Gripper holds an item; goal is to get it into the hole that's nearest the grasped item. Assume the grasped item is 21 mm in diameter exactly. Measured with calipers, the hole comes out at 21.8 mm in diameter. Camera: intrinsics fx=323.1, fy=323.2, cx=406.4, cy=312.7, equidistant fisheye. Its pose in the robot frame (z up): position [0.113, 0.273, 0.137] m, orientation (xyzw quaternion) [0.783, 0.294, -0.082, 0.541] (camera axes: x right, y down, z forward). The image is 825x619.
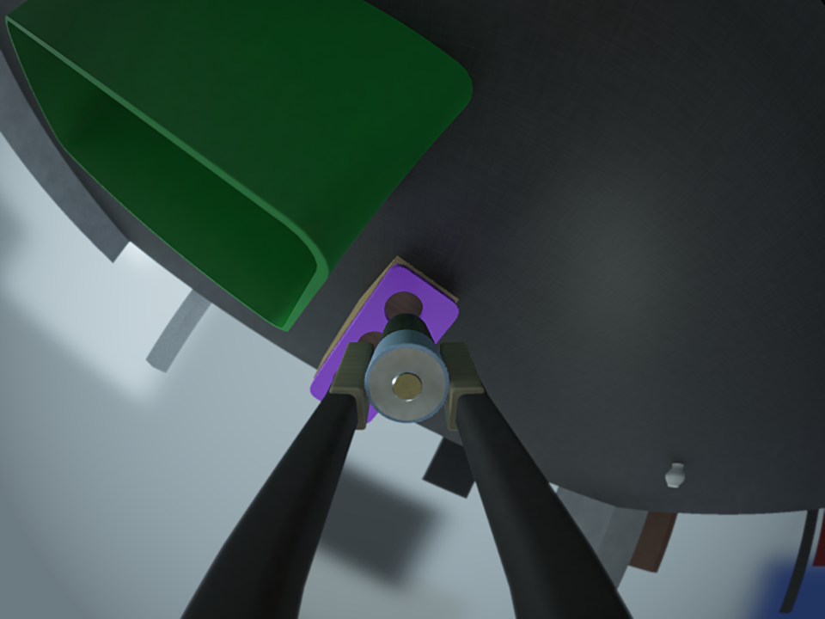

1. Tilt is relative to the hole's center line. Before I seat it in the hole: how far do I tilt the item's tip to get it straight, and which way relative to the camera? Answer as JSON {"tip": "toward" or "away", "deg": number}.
{"tip": "toward", "deg": 13}
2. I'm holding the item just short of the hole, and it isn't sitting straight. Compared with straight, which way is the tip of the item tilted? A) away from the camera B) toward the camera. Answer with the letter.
A
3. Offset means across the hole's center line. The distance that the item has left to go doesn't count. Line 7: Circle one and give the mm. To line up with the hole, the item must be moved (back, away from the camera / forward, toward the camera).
Forward, toward the camera, 1.2 mm
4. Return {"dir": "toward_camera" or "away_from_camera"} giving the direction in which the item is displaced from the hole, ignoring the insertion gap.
{"dir": "away_from_camera"}
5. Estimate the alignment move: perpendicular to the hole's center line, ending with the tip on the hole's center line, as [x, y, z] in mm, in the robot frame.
[-1.7, 0.1, -0.2]
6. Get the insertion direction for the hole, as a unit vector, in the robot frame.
[0.00, -0.77, -0.64]
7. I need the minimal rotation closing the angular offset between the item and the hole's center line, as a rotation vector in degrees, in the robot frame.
[11, 5, -6]
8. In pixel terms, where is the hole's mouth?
(403, 310)
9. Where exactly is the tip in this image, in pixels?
(406, 335)
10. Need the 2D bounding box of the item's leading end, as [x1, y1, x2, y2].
[383, 313, 428, 358]
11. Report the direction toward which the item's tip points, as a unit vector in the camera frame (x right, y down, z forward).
[-0.01, -0.10, 0.99]
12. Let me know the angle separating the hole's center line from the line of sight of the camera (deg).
19
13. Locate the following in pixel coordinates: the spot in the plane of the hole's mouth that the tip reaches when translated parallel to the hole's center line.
(406, 312)
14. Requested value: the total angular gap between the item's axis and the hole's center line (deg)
13
